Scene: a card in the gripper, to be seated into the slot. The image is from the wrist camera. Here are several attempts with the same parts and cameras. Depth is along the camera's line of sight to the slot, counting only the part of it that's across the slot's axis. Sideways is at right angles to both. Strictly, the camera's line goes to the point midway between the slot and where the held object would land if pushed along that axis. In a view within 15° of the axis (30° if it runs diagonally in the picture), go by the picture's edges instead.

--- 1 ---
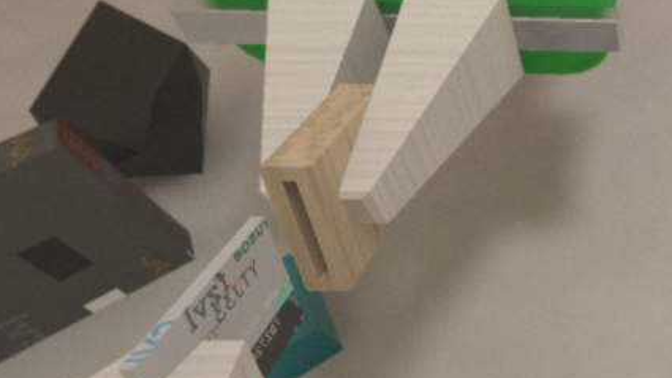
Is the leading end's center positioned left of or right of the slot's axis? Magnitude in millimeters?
0 mm

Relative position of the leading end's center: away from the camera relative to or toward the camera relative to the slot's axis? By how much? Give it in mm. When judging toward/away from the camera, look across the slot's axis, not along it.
0 mm

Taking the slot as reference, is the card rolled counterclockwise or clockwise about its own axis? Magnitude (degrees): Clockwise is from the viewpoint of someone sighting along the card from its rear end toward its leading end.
0.0°
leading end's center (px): [280, 268]

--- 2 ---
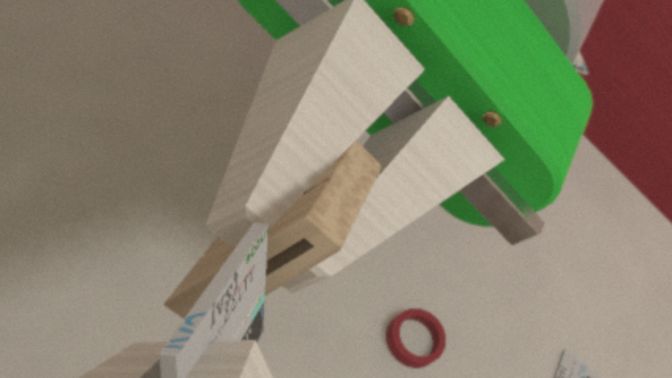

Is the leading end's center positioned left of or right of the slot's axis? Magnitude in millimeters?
right, 1 mm

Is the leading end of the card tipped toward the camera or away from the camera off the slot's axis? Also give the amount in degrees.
toward, 0.1°

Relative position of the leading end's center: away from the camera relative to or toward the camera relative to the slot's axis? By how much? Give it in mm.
toward, 2 mm

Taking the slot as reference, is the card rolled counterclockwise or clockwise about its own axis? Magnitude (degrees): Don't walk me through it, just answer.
counterclockwise, 44.0°
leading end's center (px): [259, 278]

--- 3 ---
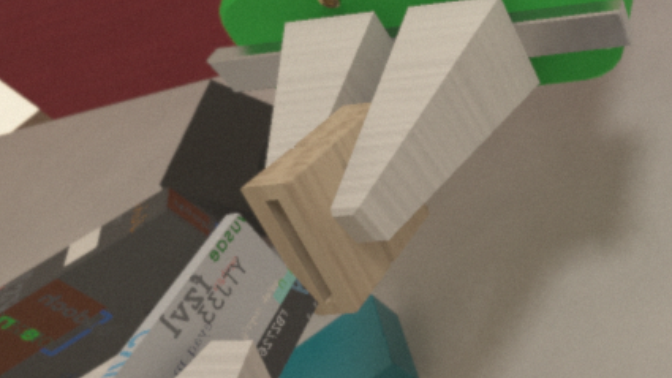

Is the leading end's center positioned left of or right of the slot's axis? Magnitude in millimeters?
left, 2 mm

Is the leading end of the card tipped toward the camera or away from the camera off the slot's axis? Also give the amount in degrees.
toward, 1.6°

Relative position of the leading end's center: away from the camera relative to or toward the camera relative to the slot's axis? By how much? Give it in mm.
toward, 2 mm

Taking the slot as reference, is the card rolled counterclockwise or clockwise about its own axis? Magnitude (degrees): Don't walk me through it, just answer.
counterclockwise, 2.4°
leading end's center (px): [276, 261]
